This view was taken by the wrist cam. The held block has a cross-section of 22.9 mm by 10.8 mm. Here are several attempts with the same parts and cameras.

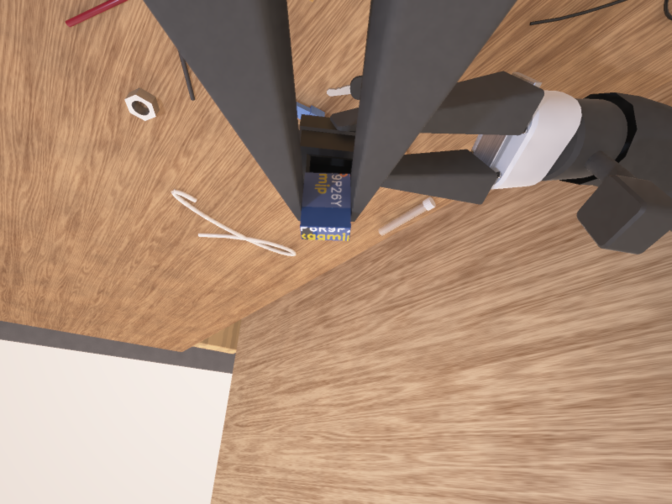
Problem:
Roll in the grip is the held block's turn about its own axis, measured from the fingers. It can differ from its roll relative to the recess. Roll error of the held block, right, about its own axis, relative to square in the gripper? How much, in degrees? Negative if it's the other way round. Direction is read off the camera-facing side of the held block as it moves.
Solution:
0

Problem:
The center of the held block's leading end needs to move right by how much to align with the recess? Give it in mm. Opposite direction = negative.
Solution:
3

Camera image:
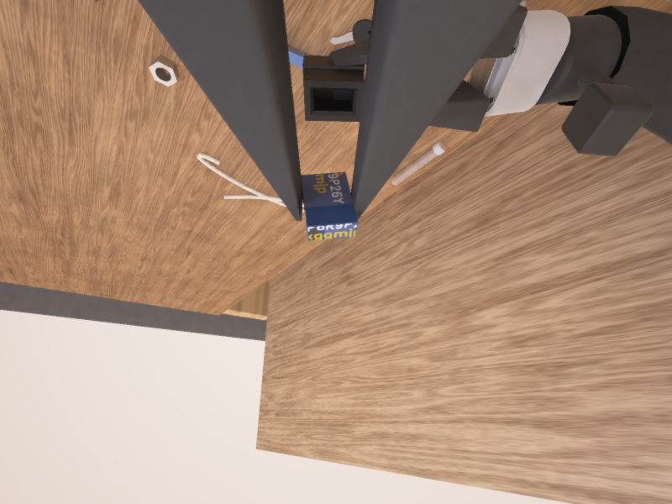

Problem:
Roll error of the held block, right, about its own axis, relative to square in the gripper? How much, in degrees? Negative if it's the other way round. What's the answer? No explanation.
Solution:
0

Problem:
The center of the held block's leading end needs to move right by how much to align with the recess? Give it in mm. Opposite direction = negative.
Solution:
6

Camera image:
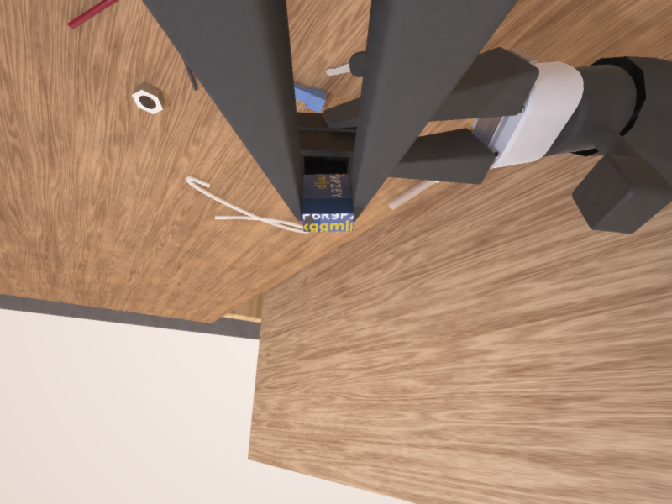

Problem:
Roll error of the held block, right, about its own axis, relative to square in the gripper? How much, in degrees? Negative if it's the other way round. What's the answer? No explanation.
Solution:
0

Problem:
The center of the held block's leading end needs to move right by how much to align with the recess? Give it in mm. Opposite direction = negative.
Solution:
0

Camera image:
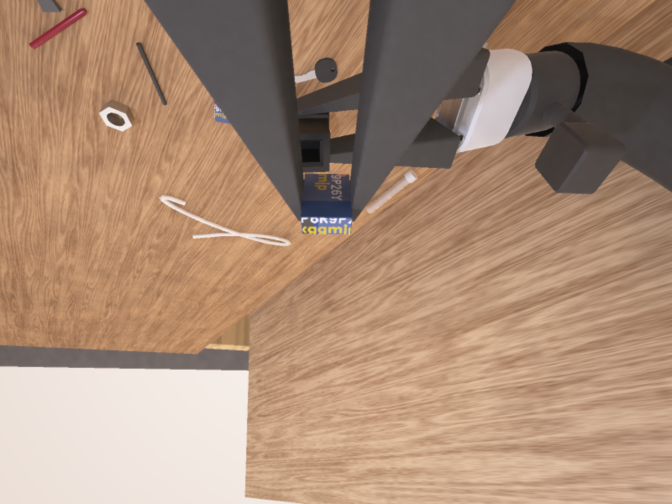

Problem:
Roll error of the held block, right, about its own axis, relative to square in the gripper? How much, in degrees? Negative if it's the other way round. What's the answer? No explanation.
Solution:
0

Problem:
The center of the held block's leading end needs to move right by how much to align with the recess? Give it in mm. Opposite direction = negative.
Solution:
-14
